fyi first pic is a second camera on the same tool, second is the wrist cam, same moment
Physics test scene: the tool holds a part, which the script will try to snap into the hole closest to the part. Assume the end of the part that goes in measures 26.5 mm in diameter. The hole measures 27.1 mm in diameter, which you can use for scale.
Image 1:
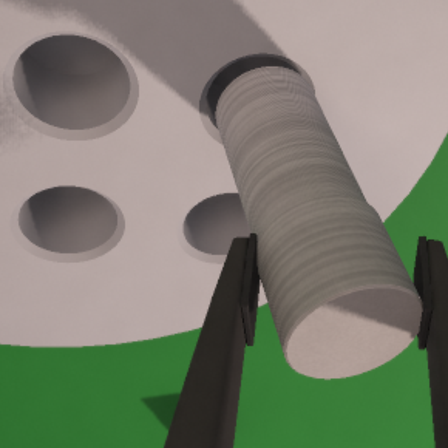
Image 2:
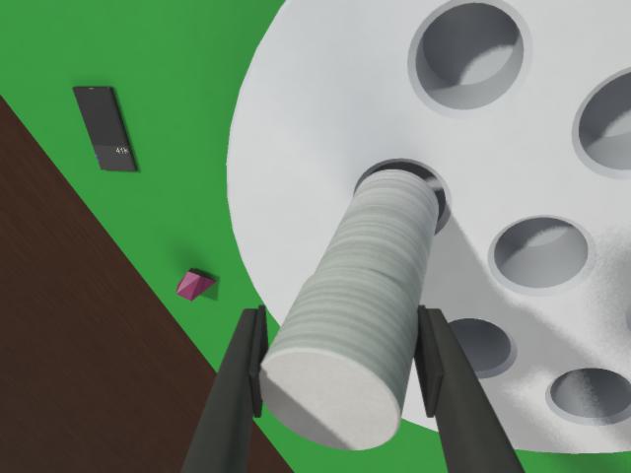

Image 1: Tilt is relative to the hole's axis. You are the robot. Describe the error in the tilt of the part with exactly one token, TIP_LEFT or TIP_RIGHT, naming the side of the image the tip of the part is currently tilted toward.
TIP_LEFT
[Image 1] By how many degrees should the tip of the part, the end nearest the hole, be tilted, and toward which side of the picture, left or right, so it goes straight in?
3° to the right
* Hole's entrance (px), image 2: [401, 203]
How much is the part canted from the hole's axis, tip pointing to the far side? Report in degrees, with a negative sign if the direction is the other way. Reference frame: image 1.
0
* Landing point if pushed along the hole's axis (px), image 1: [263, 104]
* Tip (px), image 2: [395, 208]
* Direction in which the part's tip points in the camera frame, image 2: [0.31, -0.54, 0.78]
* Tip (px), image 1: [265, 111]
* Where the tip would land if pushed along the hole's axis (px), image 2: [396, 203]
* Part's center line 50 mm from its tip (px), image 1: [319, 245]
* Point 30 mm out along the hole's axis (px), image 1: [280, 180]
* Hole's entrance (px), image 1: [258, 105]
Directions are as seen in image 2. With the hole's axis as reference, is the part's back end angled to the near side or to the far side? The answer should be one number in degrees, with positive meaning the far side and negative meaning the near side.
1
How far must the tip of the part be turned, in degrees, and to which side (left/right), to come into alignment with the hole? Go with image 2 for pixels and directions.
3 degrees, left
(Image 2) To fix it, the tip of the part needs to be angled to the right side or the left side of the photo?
It needs to be angled to the left side.
